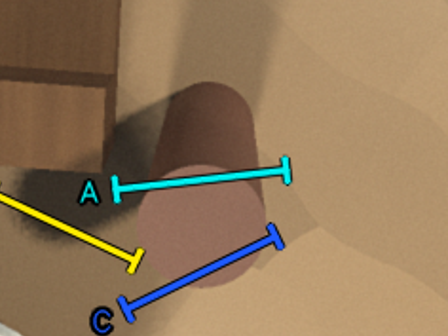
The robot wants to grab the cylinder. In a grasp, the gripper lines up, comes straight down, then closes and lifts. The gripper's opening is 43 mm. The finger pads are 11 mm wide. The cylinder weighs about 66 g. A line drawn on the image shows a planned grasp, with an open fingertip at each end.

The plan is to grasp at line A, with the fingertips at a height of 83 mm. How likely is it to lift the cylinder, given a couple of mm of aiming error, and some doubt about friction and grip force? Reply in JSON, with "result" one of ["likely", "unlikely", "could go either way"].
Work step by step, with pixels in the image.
Open fingertips: [115, 189] and [286, 170]
Way in: clear.
The fingers overlap it by 21 mm from their tips.
Width at the pads: 29 mm
Once gripped, the pads press on it head-on.
Weight: about 66 g
Center of mass: [205, 167], 5 mm horizontally from the middle of where it's gripped
The pads can hold that.
Answer: {"result": "likely"}
